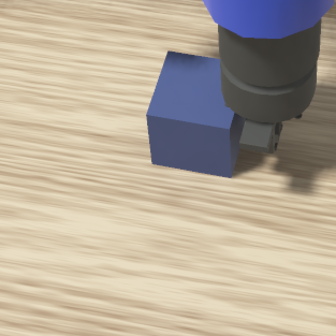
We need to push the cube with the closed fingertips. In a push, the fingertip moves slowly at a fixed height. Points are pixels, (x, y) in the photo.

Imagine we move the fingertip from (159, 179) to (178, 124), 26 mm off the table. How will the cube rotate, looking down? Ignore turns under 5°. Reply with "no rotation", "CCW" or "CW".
CW
